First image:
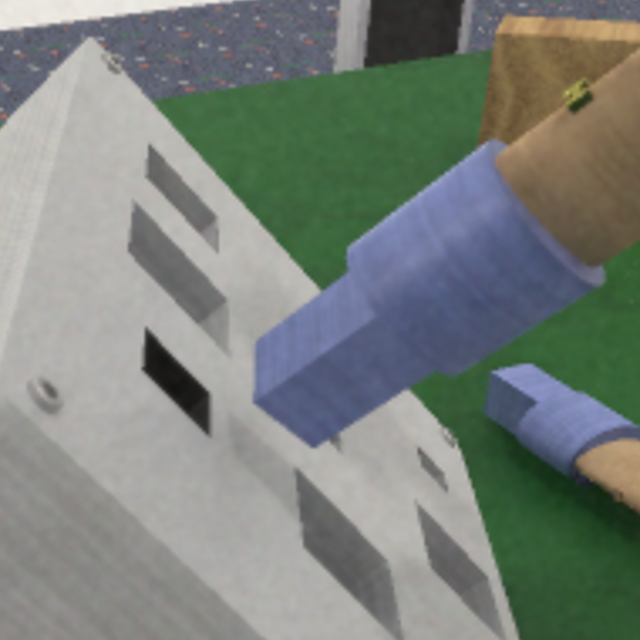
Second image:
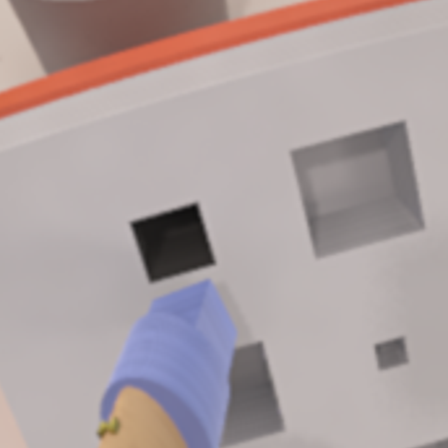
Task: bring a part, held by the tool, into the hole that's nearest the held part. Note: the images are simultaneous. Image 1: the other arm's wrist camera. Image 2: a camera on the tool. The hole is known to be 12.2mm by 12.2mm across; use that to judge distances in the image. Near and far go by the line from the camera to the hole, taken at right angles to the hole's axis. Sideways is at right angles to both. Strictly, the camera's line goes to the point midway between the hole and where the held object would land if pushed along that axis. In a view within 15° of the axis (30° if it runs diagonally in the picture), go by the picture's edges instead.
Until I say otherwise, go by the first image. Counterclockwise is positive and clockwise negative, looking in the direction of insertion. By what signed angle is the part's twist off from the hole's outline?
+11°
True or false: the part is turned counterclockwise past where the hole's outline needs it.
True
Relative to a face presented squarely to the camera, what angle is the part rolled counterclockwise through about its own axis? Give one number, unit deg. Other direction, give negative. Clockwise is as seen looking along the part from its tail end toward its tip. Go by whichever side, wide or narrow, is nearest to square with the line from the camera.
+35
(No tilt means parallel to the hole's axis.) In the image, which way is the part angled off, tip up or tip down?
Tip up
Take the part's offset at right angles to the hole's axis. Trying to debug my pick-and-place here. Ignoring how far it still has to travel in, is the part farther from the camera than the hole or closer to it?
Farther
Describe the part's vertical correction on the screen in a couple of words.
Move it up
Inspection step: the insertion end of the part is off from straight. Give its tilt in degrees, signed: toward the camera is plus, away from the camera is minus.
-13°
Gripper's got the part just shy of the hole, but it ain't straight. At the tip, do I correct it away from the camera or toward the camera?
Toward
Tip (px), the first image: (282, 396)
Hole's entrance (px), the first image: (177, 382)
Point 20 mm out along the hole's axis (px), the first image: (307, 273)
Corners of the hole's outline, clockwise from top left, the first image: (145, 327), (210, 393), (211, 438), (142, 369)
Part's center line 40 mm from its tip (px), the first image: (574, 194)
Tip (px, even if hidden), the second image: (195, 314)
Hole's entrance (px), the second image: (173, 243)
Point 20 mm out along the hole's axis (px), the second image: (183, 292)
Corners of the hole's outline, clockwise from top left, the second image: (129, 221), (198, 201), (216, 264), (149, 284)
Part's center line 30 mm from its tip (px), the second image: (165, 413)
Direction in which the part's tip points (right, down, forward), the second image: [0.21, -0.53, 0.82]
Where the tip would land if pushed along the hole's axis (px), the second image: (191, 294)
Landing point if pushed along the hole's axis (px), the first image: (232, 435)
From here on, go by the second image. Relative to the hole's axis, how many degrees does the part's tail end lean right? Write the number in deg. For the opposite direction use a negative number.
-14
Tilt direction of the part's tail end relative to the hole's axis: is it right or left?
Left
